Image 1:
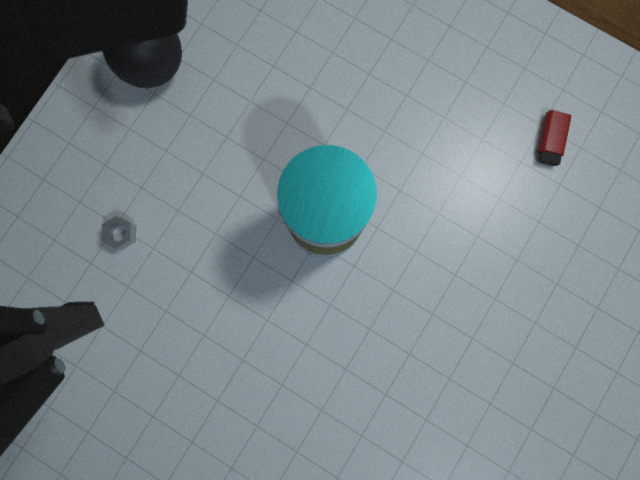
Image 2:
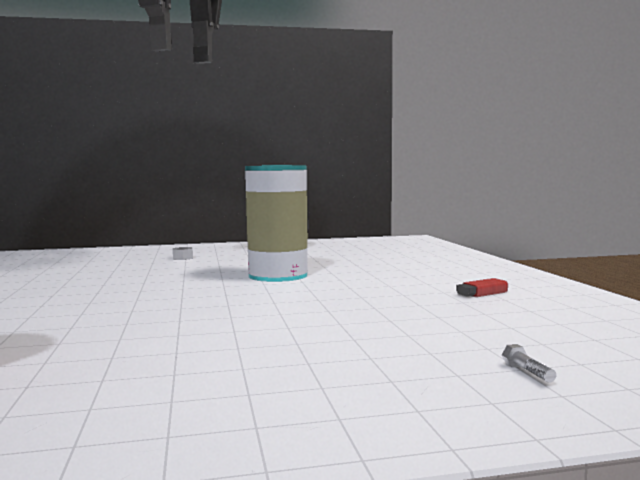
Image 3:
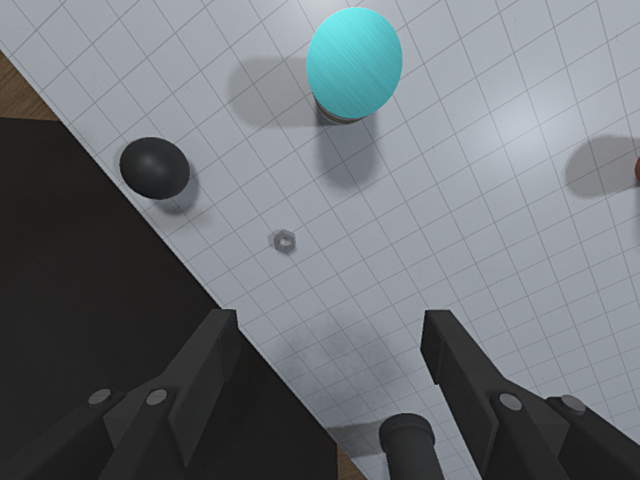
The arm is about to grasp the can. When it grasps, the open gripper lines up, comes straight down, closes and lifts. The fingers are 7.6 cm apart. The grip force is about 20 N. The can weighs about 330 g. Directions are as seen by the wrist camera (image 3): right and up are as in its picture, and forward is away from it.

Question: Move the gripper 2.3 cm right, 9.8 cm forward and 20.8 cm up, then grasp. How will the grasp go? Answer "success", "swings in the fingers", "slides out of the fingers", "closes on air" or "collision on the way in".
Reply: slides out of the fingers
